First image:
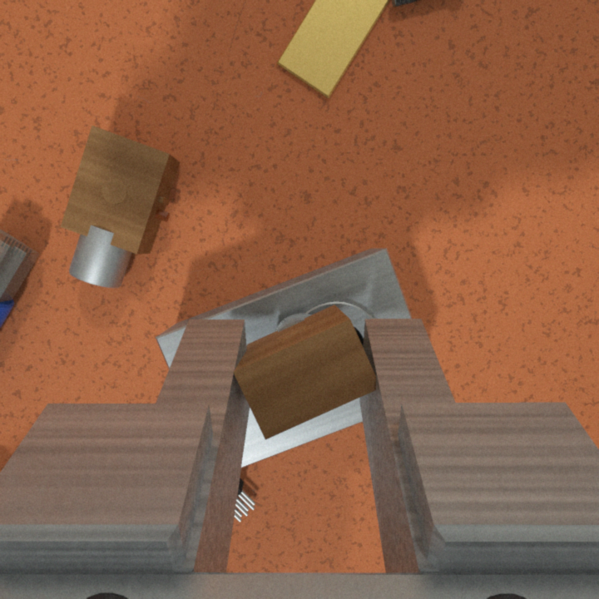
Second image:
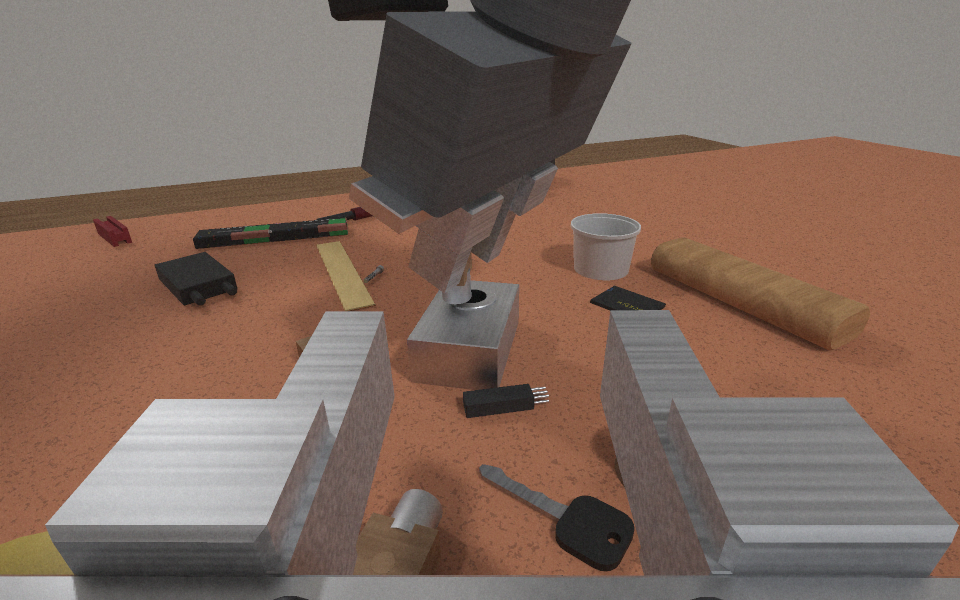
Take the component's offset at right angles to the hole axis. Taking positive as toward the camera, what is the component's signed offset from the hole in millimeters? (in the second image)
+5.2 mm

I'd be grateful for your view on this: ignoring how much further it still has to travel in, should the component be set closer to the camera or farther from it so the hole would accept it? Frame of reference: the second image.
farther

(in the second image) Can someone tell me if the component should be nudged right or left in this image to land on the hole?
It should be nudged right.

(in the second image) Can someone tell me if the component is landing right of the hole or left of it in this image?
It's landing left of it.
